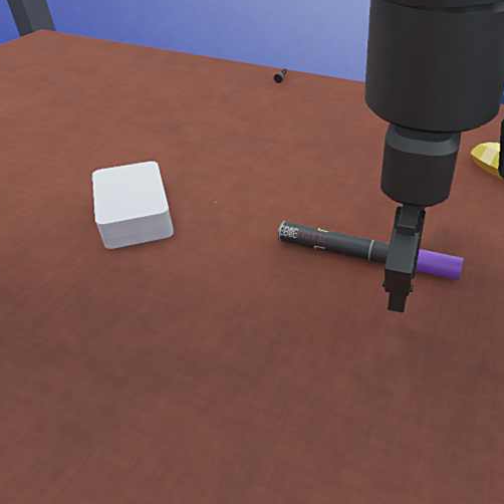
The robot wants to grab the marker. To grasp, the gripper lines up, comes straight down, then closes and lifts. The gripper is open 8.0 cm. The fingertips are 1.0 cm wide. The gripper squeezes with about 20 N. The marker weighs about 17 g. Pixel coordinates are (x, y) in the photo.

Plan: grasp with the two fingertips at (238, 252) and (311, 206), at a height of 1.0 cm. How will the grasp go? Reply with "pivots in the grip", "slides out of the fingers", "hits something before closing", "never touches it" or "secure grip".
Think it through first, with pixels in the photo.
Way in: clear.
The fingers overlap it by 0.6 cm from their tips.
They meet a corner or a slope.
That's too steep for friction to hold.
Answer: slides out of the fingers
